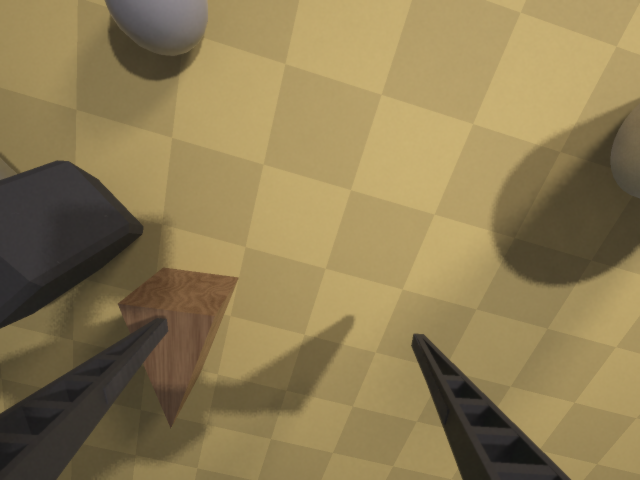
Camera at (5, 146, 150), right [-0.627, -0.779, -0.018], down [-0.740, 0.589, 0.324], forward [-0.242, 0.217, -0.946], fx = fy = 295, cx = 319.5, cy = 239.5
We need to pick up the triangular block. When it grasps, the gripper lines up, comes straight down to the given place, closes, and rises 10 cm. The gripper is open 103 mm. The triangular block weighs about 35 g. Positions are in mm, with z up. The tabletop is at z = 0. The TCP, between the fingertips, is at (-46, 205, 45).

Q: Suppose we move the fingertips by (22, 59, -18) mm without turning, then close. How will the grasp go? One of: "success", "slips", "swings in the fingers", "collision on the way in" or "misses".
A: success

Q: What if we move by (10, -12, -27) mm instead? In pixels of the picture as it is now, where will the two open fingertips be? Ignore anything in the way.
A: (196, 265) and (405, 278)

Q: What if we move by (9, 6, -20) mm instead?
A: (165, 294) and (379, 307)

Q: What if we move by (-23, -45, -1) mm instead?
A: (283, 302) and (534, 317)

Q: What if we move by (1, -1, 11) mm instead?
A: (152, 338) and (420, 354)

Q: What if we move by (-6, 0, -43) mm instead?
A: (215, 286) and (397, 297)

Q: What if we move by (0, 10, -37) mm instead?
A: (189, 294) and (377, 306)
